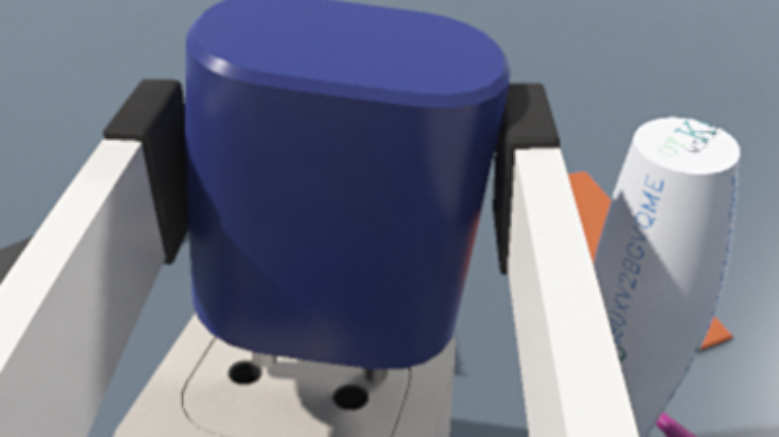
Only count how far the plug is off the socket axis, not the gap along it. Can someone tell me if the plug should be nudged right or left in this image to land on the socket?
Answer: It should be nudged left.

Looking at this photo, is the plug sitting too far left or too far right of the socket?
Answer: It's sitting too far right.

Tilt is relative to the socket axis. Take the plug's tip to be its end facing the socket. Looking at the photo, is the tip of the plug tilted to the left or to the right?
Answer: To the left.

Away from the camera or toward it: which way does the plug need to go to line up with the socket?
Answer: toward

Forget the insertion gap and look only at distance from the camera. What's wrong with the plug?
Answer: Too far from the camera.

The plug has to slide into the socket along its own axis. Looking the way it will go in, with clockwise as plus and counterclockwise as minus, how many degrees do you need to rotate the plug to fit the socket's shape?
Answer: +12°

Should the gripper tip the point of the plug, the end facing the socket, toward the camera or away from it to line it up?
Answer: Toward the camera

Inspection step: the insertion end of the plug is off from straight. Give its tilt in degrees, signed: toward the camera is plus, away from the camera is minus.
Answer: -3°

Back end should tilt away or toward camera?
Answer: away
